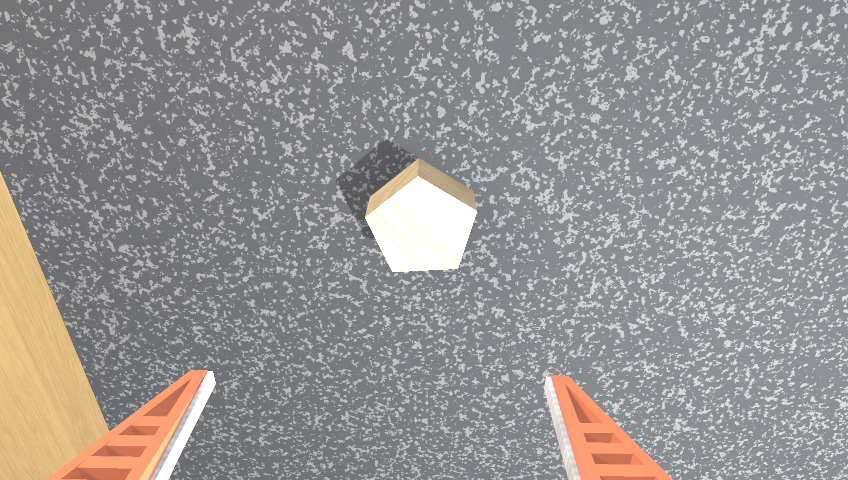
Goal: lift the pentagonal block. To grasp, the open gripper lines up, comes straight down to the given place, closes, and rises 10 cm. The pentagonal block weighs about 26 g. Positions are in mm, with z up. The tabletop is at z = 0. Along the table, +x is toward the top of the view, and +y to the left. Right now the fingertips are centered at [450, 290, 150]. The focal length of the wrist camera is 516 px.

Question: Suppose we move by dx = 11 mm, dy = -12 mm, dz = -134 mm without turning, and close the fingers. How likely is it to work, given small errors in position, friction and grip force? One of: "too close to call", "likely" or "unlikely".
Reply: unlikely

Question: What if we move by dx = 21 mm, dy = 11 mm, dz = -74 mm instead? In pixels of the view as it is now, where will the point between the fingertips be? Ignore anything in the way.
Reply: [364, 177]

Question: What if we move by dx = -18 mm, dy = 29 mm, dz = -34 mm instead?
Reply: [298, 342]

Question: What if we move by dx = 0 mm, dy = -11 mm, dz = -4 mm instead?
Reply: [428, 368]

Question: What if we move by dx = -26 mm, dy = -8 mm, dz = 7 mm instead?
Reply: [412, 476]
